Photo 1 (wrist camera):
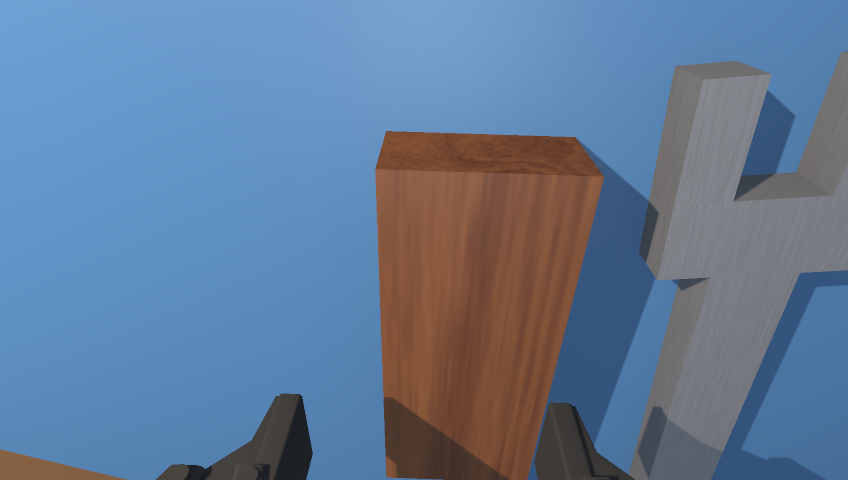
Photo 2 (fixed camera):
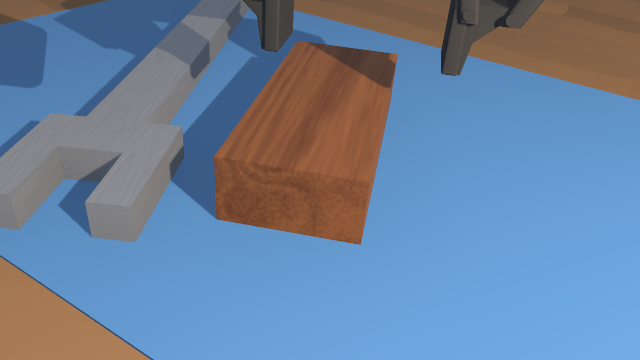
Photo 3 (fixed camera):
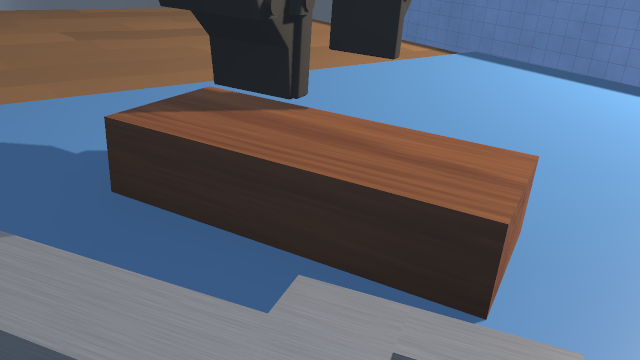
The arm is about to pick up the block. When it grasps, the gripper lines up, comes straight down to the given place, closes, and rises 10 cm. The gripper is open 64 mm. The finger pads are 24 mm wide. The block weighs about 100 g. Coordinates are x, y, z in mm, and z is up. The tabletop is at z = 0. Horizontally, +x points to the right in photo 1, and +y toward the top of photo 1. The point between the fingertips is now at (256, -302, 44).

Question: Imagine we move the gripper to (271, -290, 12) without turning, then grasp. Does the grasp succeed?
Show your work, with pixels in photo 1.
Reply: Open fingertips: (375, 316) and (575, 322)
Their height above the table: 12 mm
Way in: clear.
The fingers overlap it by 14 mm from their tips.
Width at the pads: 52 mm
Once gripped, the pads press on it head-on.
Weight: about 100 g
Center of mass: (466, 332), 5 mm horizontally from the middle of where it's gripped
The pads can hold that.
Answer: Yes.

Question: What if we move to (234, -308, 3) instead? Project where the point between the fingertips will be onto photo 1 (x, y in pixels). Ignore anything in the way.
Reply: (367, 337)

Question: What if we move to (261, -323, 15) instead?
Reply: (440, 395)
